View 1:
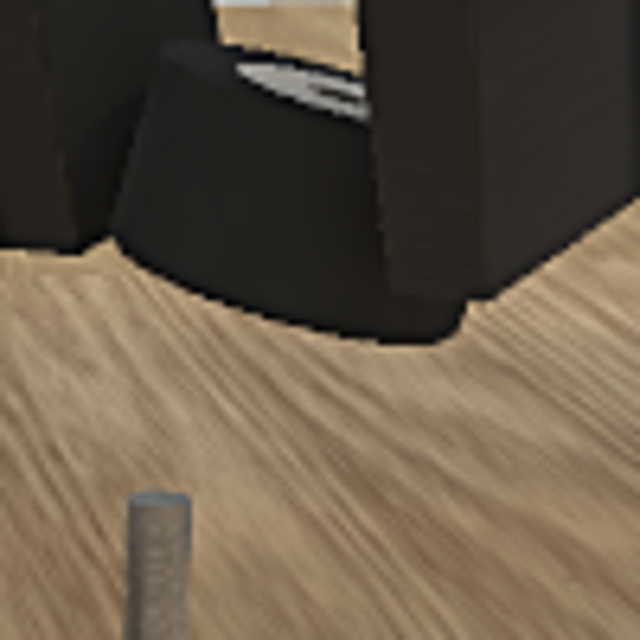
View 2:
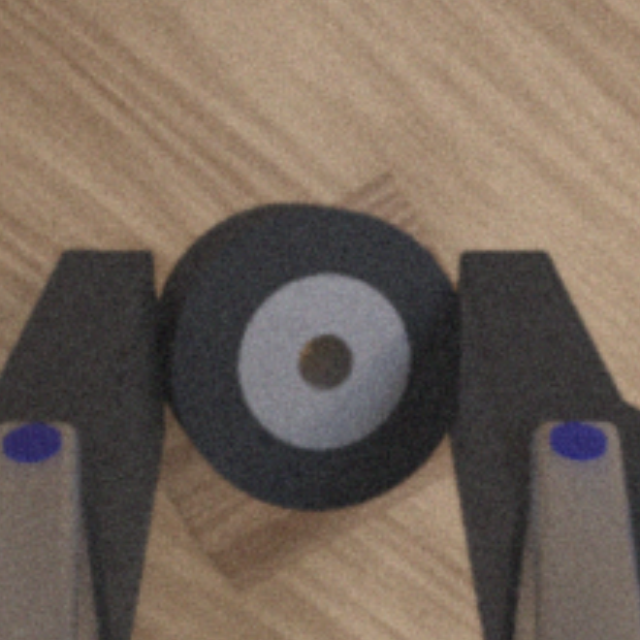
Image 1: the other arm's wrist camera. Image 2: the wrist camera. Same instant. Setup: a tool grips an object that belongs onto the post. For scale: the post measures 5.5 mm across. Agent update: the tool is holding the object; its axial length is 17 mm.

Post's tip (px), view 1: (159, 499)
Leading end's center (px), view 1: (281, 286)
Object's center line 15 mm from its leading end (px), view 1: (333, 118)
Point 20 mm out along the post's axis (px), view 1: (166, 259)
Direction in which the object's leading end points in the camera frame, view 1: [-0.24, 0.89, 0.39]
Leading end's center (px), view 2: (287, 339)
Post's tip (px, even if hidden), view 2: (329, 478)
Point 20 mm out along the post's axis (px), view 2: (340, 548)
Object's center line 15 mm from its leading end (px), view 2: (320, 359)
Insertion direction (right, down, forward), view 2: [-0.08, -0.32, 0.95]
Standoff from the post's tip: 13.3 mm
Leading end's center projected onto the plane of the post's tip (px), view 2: (284, 307)
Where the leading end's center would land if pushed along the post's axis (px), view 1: (275, 435)
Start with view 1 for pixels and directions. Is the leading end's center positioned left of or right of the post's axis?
Right
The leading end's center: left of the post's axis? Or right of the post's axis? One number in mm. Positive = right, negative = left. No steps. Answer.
9.6
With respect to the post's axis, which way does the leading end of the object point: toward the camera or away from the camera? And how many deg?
0°
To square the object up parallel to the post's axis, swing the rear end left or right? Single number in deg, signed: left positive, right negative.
15
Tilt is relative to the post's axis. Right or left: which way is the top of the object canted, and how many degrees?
Right, 15 degrees
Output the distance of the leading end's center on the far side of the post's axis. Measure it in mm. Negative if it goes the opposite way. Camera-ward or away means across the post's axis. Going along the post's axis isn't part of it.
22.2
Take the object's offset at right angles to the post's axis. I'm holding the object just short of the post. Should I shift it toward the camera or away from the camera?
I should shift it toward the camera.
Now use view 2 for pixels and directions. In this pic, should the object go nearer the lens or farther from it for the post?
Farther
